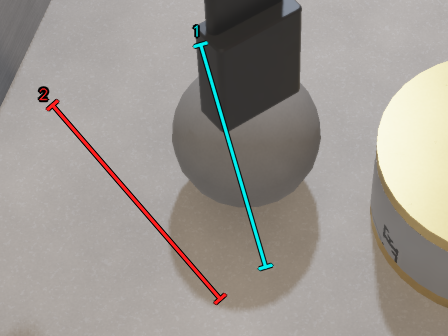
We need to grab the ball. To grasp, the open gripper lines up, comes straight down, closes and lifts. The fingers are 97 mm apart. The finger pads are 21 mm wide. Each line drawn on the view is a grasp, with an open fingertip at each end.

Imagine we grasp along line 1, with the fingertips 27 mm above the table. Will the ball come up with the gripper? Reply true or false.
true
